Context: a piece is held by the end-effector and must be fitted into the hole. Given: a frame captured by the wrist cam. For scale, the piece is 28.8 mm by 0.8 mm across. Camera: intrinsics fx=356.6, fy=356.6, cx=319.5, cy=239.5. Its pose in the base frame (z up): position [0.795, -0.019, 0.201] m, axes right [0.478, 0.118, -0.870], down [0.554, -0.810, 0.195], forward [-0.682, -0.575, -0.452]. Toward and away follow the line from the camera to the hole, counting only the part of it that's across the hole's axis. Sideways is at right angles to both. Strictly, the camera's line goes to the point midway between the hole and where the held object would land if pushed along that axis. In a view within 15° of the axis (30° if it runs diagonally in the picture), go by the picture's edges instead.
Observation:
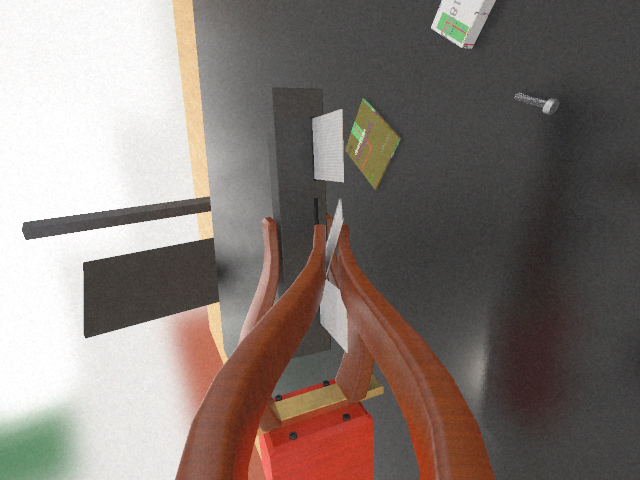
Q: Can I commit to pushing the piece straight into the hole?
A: Not yet. Swing the piece's rear end 16.4 degrees toward the top of the picture and 17.3 degrees away from the viewer, pivoting on its leading end. Roll it 16.0 degrees anticlockwise, as seen from its rear end. Shift the piece 3.9 mm toward the bottom of the picture and 1.1 mm toward the viewer. Then push it straight in.
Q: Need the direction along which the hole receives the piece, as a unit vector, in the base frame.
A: [-0.90, -0.41, -0.14]
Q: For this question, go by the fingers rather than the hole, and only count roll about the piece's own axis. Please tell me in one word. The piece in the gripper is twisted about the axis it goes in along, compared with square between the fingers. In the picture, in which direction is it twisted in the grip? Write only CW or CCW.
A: CW
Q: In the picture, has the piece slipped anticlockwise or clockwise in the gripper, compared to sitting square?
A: clockwise
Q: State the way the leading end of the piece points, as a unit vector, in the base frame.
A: [-0.81, -0.27, -0.52]
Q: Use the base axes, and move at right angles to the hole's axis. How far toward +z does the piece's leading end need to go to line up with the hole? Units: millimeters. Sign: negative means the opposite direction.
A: +2.9
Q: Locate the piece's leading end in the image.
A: (332, 225)
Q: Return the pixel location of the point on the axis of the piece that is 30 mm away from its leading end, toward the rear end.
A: (332, 247)
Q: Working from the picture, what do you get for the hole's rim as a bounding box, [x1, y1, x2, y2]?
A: [314, 198, 320, 255]
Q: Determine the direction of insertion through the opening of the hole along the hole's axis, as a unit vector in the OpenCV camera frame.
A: [-0.36, -0.20, 0.91]
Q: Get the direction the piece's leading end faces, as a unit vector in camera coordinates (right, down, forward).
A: [0.03, -0.34, 0.94]
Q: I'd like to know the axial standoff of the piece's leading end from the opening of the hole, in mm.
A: 13.0 mm
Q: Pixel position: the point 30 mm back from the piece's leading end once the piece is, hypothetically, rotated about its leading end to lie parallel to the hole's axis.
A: (360, 237)
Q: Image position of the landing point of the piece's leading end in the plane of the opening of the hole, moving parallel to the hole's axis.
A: (322, 221)
